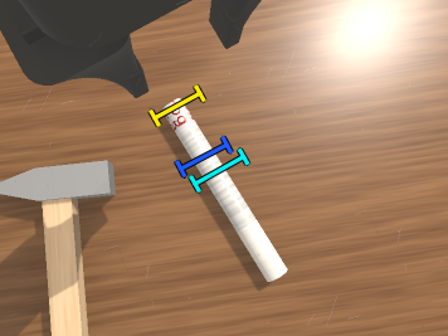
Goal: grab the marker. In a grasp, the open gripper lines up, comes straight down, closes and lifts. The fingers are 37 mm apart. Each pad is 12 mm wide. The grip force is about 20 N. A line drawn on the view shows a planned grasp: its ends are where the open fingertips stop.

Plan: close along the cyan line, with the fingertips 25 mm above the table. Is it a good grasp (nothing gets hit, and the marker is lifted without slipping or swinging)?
No.
